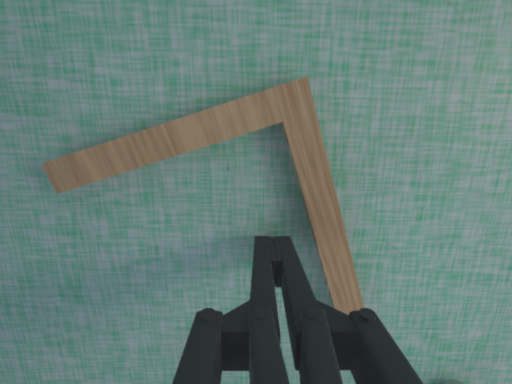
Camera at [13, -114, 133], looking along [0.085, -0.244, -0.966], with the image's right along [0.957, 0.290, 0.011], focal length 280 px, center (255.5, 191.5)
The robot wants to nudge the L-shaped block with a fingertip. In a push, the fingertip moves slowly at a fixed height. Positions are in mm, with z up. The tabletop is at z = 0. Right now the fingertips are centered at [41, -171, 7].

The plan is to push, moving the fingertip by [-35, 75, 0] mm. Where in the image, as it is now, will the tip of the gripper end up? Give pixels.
[248, 68]

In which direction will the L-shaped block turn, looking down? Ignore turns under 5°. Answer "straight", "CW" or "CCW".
straight

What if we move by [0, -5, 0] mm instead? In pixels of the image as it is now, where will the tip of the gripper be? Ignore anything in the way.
[269, 257]

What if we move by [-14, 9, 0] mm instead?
[249, 225]

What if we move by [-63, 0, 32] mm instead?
[112, 243]

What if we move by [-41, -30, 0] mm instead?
[178, 279]
